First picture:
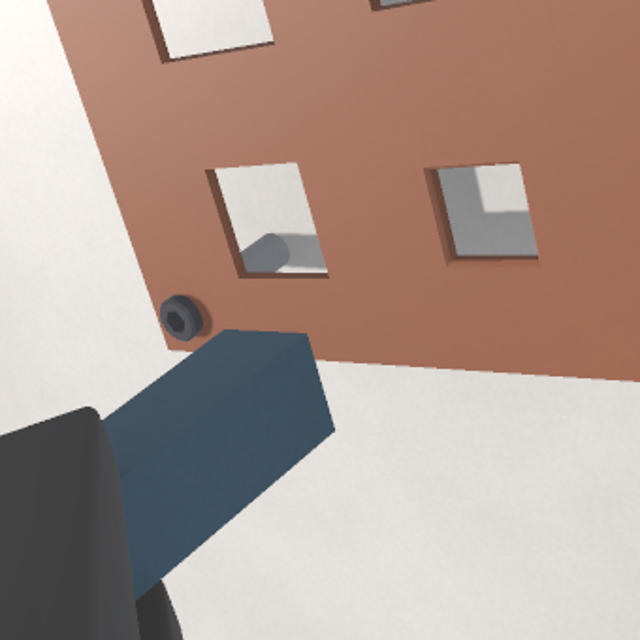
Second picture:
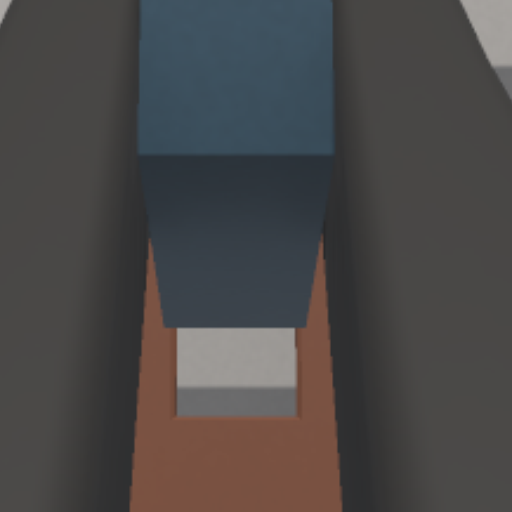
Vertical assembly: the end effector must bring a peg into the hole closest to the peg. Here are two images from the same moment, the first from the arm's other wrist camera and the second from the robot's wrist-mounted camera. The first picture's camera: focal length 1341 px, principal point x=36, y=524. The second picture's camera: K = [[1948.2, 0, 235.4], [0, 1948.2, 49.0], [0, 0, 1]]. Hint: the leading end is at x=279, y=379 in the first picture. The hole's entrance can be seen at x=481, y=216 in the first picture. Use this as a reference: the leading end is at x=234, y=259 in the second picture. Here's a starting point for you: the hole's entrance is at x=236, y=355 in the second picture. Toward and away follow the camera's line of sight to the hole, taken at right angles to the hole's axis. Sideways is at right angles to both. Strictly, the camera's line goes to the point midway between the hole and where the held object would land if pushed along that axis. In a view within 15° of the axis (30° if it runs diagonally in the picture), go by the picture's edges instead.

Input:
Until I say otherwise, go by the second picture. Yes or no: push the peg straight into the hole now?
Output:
Yes. It's lined up and straight, so slide it straight in.
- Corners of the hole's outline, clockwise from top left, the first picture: x=427, y=171, x=516, y=165, x=536, y=262, x=449, y=262
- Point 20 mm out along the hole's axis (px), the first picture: x=363, y=310
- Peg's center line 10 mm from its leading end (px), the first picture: x=206, y=437
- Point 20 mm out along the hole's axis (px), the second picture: x=236, y=301
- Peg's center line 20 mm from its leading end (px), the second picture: x=235, y=174
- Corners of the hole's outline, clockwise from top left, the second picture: x=177, y=296, x=295, y=296, x=296, y=415, x=175, y=415
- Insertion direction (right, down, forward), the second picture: [0.00, 0.35, 0.94]
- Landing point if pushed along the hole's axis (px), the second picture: x=235, y=355
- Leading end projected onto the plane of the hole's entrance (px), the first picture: x=481, y=217
